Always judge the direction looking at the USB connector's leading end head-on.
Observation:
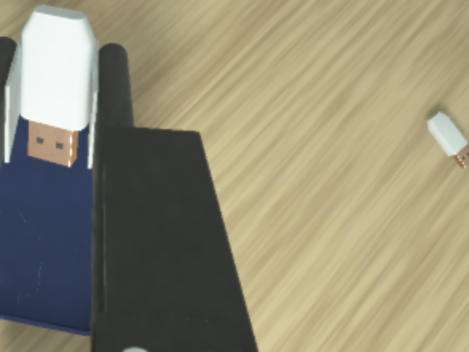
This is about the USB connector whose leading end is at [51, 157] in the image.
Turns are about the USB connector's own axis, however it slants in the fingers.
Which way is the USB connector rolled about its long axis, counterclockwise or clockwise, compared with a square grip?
counterclockwise
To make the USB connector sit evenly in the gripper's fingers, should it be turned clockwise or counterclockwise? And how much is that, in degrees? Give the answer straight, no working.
clockwise, 18°
